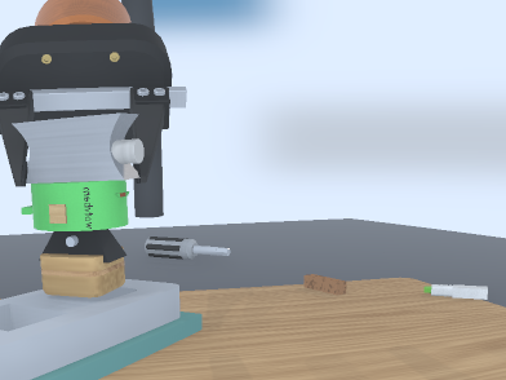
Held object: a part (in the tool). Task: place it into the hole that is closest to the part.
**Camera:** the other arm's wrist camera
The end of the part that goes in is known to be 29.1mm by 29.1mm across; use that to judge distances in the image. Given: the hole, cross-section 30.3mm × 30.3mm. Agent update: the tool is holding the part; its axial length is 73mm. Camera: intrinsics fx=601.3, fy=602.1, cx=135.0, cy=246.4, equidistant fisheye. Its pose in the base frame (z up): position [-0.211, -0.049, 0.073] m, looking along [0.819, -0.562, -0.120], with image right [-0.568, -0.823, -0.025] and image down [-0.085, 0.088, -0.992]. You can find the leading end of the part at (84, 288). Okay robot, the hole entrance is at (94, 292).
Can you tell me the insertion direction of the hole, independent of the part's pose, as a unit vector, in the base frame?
[0.00, 0.00, -1.00]
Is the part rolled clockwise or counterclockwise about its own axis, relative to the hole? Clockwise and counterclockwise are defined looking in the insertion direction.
Counterclockwise
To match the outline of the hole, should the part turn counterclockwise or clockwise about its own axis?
Clockwise
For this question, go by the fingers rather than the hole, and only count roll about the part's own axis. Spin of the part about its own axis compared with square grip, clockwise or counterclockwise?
Clockwise
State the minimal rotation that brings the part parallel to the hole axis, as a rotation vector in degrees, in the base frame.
[3, 1, 0]
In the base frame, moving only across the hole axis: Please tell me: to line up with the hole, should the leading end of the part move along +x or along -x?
+x
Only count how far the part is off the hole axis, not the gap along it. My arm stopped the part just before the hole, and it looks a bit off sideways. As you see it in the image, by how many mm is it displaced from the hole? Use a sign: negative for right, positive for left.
+4.2 mm
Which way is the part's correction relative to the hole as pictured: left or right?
Right
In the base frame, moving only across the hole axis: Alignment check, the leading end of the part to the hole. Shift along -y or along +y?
-y
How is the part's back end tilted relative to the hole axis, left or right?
Left
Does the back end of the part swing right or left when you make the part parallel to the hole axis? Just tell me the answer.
Right
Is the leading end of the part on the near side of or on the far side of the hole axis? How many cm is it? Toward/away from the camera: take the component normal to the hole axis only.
Can't tell exactly from this view: somewhere between 0.90 cm to the near side and 0.40 cm to the far side. A closer look or another angle would help.
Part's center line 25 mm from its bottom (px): (80, 231)
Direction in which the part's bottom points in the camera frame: [0.05, 0.99, 0.16]
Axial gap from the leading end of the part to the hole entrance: 0.28 cm
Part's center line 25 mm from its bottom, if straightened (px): (82, 230)
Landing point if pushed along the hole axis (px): (85, 294)
